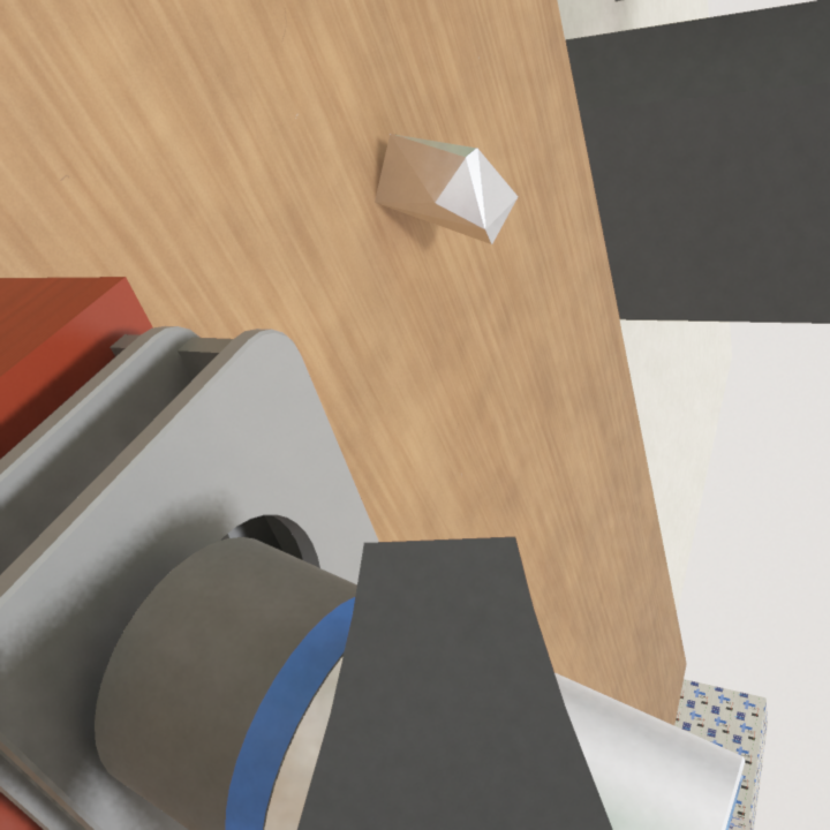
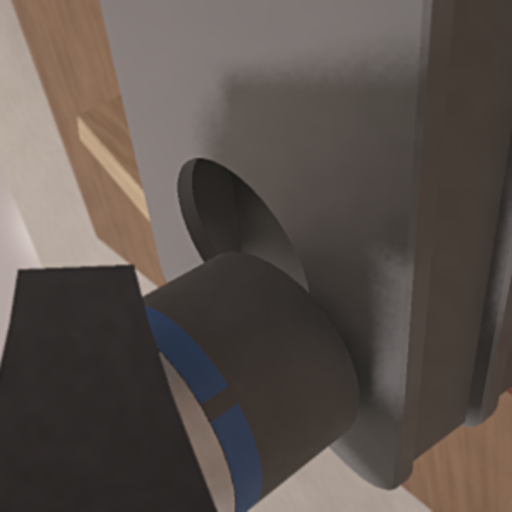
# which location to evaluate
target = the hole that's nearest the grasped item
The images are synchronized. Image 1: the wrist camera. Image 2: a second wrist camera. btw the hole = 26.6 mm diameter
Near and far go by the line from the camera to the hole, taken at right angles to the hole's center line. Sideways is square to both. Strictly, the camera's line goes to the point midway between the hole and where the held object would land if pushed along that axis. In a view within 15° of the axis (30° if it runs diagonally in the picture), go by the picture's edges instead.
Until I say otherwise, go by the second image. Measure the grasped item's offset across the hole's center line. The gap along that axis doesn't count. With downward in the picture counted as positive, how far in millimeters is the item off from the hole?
+12.8 mm
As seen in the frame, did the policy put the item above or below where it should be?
Below
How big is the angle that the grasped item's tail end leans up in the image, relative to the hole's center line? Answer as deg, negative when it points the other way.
0
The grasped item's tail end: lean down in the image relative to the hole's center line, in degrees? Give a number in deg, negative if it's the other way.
0
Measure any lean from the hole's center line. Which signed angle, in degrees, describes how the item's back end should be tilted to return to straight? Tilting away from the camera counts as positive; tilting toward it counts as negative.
+11°
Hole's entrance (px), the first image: (256,626)
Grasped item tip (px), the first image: (199,657)
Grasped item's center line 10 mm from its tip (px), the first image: (275,699)
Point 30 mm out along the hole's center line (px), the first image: (489,687)
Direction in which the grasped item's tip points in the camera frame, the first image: [-0.85, -0.27, 0.45]
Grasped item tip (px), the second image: (270,342)
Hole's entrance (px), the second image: (235,245)
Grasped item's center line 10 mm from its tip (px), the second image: (214,379)
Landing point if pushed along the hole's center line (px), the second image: (290,329)
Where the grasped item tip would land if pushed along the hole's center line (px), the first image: (175,650)
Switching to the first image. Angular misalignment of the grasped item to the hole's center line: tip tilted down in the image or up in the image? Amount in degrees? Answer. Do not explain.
10° up
